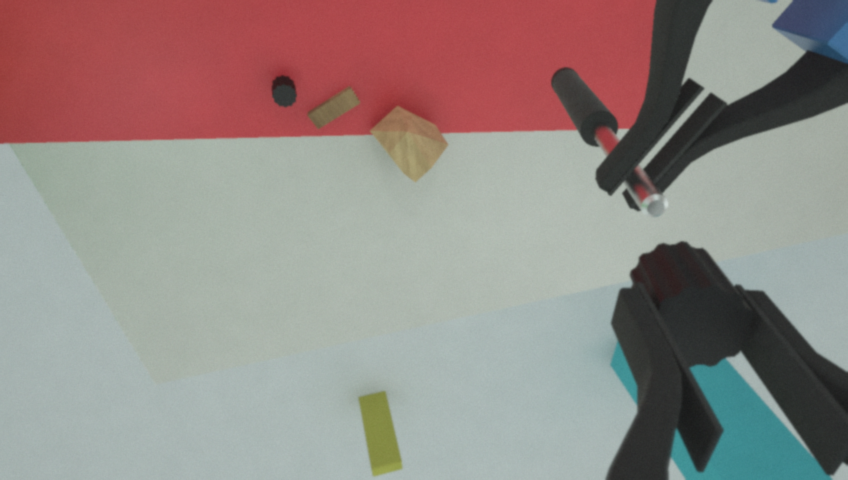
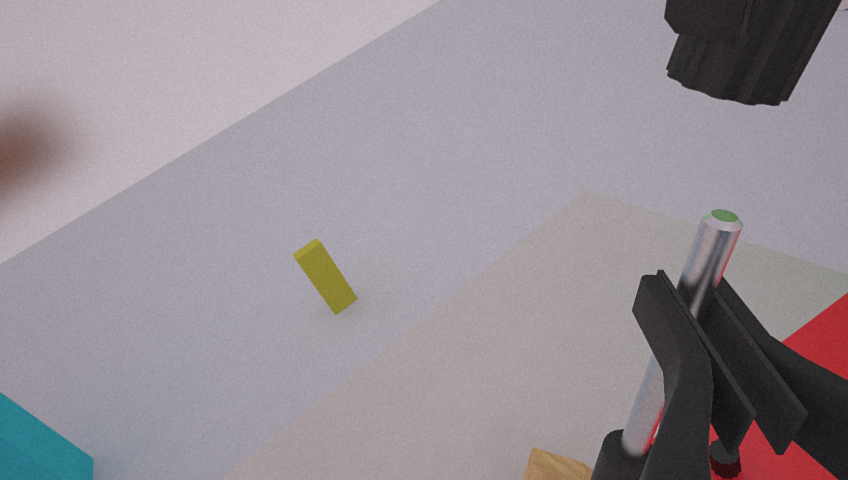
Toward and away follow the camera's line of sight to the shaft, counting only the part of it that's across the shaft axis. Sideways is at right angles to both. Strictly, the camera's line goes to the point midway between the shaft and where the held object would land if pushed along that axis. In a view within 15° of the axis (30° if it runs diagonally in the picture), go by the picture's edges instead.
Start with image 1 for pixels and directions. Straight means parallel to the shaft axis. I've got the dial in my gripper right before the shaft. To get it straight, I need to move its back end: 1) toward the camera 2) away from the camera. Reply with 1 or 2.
2

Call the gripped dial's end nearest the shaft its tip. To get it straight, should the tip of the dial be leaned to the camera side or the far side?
Lean it 6.0° to the camera side.

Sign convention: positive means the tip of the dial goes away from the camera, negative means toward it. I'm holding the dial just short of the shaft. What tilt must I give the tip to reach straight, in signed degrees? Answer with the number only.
-6.0

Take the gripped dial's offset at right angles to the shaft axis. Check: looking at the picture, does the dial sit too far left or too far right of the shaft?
Too far left

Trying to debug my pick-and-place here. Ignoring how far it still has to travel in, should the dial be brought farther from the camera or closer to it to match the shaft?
Closer

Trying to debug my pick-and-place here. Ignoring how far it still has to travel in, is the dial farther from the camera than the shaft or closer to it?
Farther
